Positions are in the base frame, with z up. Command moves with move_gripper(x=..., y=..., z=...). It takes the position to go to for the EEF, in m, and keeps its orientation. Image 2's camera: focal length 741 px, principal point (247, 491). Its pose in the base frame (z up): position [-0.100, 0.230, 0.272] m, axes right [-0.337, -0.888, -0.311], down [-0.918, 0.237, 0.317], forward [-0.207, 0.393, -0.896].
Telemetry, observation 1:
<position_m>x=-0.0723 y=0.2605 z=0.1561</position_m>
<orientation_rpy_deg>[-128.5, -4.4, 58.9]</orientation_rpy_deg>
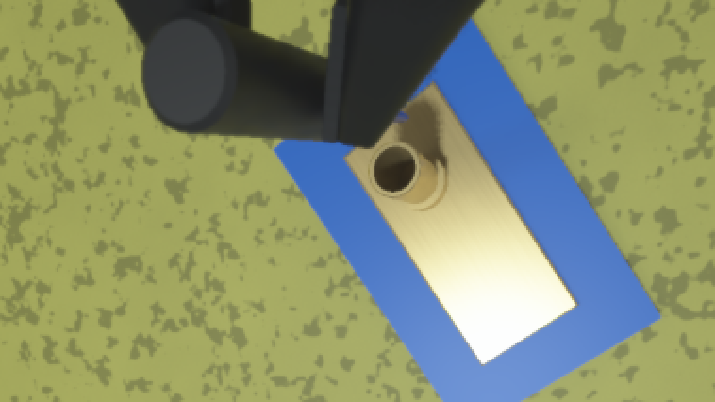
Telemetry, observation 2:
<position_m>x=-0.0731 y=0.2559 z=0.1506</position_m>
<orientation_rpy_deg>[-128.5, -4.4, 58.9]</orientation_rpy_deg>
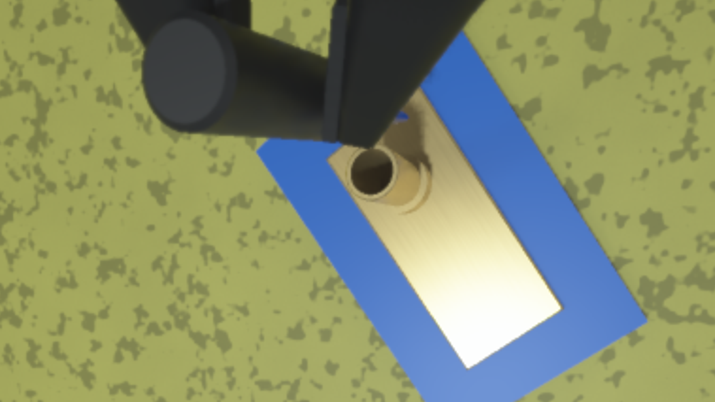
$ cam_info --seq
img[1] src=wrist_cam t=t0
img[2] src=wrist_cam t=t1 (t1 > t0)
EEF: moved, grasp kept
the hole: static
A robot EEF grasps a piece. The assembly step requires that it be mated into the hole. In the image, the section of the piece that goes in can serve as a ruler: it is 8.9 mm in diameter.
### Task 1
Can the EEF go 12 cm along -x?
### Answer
move_gripper(x=-0.1931, y=0.2559, z=0.1506)
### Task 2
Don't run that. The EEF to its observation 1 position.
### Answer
move_gripper(x=-0.0723, y=0.2605, z=0.1561)
